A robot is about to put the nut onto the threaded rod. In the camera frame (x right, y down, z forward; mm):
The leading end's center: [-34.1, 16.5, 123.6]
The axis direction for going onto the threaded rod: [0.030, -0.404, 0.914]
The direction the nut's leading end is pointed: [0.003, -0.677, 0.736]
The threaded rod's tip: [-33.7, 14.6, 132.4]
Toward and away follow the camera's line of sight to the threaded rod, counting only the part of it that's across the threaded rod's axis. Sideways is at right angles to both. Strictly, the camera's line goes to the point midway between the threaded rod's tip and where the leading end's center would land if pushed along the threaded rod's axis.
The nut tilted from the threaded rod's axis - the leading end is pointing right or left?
Left
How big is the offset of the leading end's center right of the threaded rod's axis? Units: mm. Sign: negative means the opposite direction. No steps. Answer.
-1
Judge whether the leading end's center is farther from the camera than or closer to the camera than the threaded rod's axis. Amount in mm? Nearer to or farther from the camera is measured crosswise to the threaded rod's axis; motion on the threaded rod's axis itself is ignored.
Closer, 1 mm
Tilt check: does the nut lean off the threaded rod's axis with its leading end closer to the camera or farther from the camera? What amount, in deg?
Closer, 15.7 degrees
